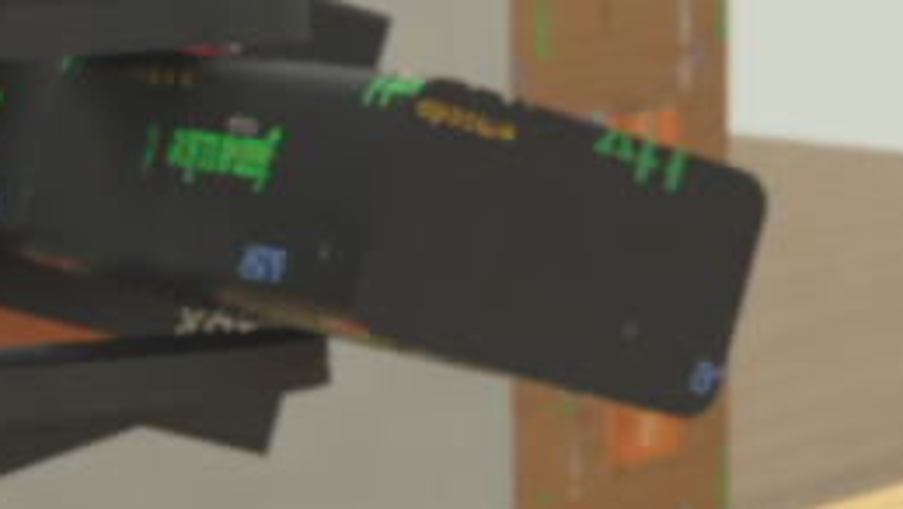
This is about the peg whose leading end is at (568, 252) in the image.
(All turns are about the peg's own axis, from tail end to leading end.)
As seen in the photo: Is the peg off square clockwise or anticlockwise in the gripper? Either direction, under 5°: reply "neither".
clockwise
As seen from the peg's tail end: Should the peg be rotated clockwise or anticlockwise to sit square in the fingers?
clockwise
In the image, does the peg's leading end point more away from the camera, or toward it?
toward
